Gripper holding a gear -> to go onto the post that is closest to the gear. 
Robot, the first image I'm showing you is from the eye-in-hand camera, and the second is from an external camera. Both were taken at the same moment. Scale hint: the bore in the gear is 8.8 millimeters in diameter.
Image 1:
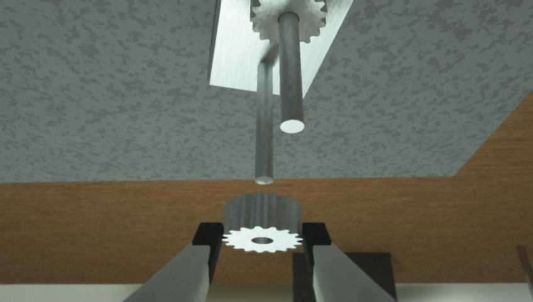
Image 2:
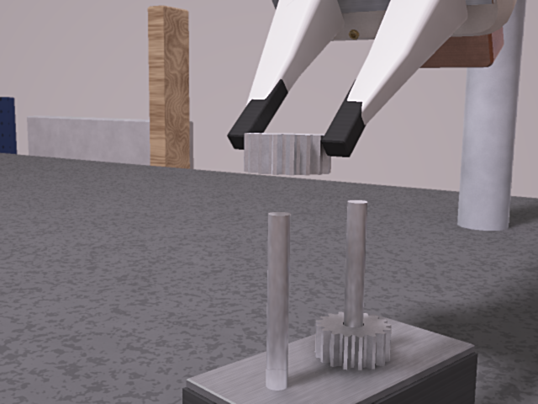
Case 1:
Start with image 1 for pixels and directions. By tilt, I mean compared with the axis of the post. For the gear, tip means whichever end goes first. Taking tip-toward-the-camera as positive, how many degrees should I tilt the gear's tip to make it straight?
2 degrees
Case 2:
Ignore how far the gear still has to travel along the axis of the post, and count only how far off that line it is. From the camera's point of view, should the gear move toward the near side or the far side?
Toward the far side.
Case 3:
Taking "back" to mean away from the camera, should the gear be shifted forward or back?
back
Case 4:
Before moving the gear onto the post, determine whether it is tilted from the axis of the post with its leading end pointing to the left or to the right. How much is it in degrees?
1° right
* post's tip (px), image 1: [264, 180]
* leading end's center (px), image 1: [263, 207]
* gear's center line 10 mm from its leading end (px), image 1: [262, 231]
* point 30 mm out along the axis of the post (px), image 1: [263, 248]
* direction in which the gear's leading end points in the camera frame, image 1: [0.02, -0.85, 0.52]
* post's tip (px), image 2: [279, 213]
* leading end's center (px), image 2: [287, 171]
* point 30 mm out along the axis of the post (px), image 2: [280, 129]
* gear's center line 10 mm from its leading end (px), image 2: [287, 144]
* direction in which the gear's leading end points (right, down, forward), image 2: [-0.02, 0.99, 0.12]
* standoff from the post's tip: 14.7 mm
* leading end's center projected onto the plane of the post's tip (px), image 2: [286, 211]
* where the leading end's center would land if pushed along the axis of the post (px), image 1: [263, 175]
